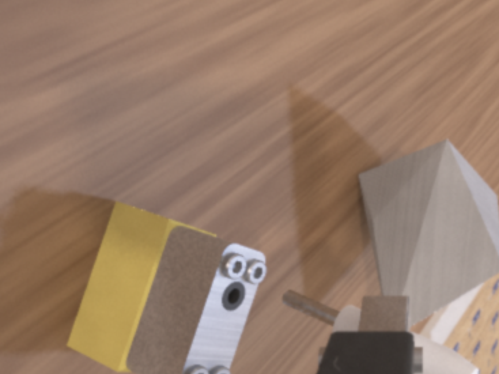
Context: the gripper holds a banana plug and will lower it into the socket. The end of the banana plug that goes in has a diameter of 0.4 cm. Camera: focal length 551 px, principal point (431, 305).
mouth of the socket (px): (233, 296)
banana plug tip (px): (286, 296)
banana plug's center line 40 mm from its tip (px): (423, 358)
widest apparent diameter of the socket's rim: 17 px
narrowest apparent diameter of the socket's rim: 11 px
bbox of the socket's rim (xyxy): [227, 288, 239, 304]
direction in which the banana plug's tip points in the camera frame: [-0.87, -0.36, 0.34]
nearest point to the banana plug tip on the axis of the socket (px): (281, 315)
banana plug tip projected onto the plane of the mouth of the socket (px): (237, 277)
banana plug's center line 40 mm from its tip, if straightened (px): (424, 348)
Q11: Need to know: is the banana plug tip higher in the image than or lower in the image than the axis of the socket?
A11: higher
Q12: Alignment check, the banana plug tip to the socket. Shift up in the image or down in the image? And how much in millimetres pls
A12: down, 4.8 mm
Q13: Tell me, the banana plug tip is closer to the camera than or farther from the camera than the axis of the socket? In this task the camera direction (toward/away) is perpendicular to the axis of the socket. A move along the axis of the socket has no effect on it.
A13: closer
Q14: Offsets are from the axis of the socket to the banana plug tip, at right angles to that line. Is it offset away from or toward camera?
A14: Toward
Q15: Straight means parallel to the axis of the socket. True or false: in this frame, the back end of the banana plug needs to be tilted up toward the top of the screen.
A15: True
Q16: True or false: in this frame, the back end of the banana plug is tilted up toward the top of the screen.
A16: False
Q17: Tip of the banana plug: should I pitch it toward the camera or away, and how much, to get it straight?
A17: Away, 2°
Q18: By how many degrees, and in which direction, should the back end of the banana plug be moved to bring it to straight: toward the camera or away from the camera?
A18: 2°, toward the camera
